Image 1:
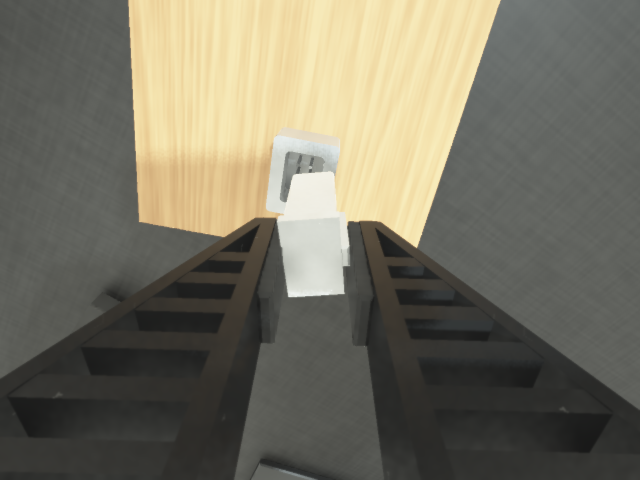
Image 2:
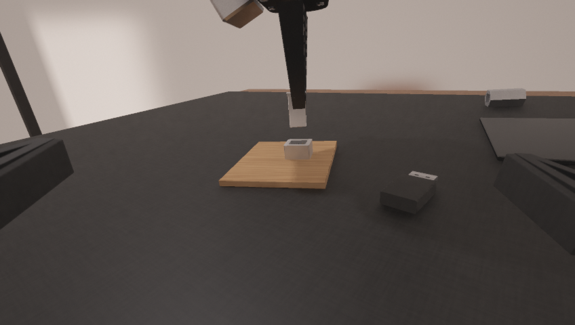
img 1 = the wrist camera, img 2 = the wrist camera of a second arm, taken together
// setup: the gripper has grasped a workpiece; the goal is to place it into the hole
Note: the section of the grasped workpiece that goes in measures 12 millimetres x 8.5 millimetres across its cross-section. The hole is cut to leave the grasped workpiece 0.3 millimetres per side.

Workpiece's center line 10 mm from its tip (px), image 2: [297, 112]
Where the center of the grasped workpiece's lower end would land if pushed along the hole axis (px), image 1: [318, 183]
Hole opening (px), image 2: [298, 142]
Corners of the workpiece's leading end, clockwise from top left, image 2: [289, 125], [305, 124], [306, 126], [289, 127]
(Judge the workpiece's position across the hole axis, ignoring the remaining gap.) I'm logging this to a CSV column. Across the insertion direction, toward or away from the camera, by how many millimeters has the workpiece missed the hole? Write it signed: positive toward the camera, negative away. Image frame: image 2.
-4
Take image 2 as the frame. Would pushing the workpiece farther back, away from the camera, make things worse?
Yes
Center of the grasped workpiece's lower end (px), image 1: [315, 200]
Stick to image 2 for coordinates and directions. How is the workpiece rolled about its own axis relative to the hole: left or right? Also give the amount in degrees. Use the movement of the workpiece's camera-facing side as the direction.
Right, 15°
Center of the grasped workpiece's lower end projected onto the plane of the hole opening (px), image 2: [299, 140]
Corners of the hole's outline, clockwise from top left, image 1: [286, 150], [325, 157], [315, 208], [279, 201]
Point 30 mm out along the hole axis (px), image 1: [284, 235]
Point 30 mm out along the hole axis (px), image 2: [294, 101]
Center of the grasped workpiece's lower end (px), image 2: [297, 125]
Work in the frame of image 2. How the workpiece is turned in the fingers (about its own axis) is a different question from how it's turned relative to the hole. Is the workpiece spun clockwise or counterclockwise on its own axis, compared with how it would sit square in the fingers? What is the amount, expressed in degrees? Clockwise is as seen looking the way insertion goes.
Counterclockwise, 6°
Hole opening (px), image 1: [301, 180]
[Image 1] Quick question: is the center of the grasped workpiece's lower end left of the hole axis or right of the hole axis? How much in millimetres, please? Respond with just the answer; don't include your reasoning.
Right, 4 mm
